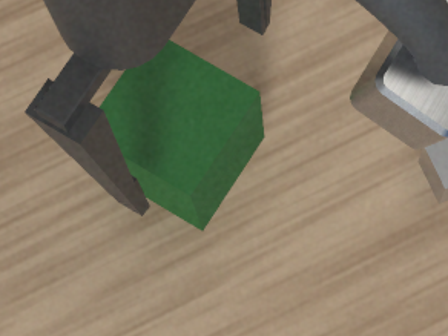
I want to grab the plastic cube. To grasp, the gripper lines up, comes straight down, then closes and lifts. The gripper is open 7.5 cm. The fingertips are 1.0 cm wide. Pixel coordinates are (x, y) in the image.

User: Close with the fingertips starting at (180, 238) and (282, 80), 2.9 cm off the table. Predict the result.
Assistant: It's held firmly, and lifts cleanly.
